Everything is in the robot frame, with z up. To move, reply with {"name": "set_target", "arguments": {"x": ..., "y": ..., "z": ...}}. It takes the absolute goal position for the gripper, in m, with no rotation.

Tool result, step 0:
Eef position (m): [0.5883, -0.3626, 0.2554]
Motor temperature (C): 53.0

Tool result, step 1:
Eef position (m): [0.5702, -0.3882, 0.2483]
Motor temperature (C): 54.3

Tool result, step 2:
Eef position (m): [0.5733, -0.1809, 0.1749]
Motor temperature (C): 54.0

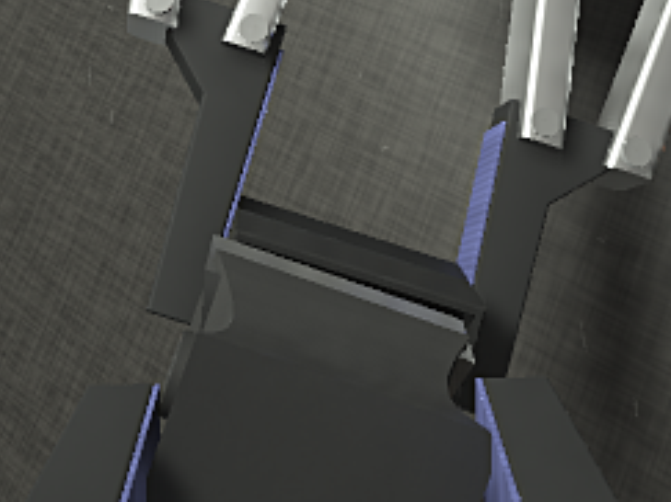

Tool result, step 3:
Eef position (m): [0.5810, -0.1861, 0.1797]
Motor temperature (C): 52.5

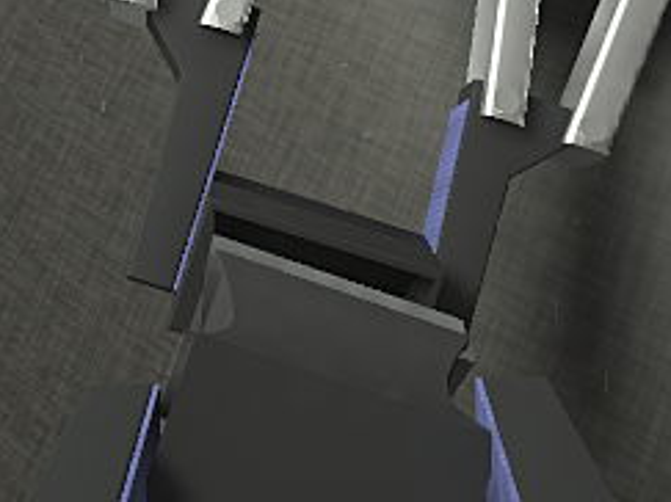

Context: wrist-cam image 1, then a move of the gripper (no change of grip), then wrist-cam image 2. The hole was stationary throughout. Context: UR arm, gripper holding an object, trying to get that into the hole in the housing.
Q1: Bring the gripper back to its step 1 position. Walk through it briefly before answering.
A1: Now at [0.5810, -0.1861, 0.1797]
Move by [-0.0108, -0.2021, 0.0686]
x: 0.5810 - 0.0108 = 0.5702
y: -0.1861 - 0.2021 = -0.3882
z: 0.1797 + 0.0686 = 0.2483
So: {"name": "set_target", "arguments": {"x": 0.5702, "y": -0.3882, "z": 0.2483}}
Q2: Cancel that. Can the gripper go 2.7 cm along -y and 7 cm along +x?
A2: {"name": "set_target", "arguments": {"x": 0.6510, "y": -0.2131, "z": 0.1797}}
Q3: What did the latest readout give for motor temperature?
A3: 52.5 C
